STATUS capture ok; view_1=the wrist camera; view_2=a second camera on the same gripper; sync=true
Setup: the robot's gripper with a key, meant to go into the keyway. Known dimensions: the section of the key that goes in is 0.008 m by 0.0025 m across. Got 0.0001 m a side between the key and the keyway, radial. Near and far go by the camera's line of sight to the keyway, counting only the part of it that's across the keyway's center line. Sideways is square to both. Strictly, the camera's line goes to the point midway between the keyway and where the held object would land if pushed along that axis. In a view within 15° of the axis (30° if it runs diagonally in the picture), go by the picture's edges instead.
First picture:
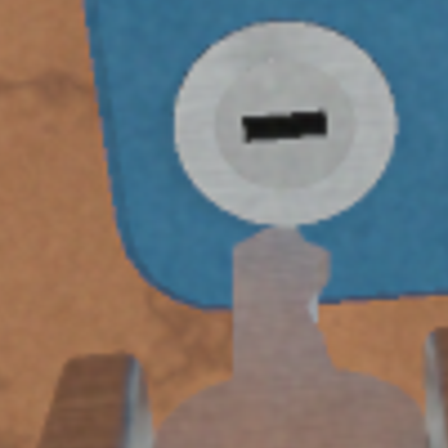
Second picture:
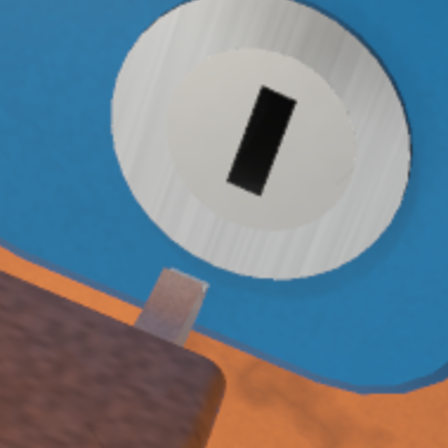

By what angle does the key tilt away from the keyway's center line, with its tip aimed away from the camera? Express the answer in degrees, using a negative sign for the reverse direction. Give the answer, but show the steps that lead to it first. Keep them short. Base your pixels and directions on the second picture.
Tip at (184, 291)
10 mm back along its center line: (145, 359)
If it were straight, that would be at (145, 359)
The difference has a component of 0.0 px farther from the camera
At about 14.46 px/mm, that's 0.0 / 14.46 = 0.0 mm
Its tail end leans asin(0.0 / 10) = 0° that way
Answer: 0
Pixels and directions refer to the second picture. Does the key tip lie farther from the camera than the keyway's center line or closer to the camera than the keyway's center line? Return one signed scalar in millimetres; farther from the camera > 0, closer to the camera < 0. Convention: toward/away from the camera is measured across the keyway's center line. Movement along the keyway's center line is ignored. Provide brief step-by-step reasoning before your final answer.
The second picture: tip at (184, 291), keyway at (261, 141)
The first picture: tip at (282, 240), keyway at (284, 126)
Let g be the gap along the axis, d the offset away from the second picture's camera, and s the offset to the right in the second picture
s ≈ 0.5 mm
In the second picture it looks 10.7 mm out along the axis: 0.4 g + 0.92 d = 10.7
In the first picture it looks -0.8 mm across the axis (right is positive): -0.99 d - 0.11 s = -0.8
Solving: g = 25.0 mm, d = 0.8 mm
Answer: 0.8
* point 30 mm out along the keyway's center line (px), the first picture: (292, 260)
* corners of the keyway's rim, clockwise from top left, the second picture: (261, 84), (297, 100), (260, 196), (226, 181)
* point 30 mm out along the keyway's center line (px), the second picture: (164, 310)
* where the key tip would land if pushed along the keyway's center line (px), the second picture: (262, 153)
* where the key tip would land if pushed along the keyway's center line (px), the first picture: (277, 130)
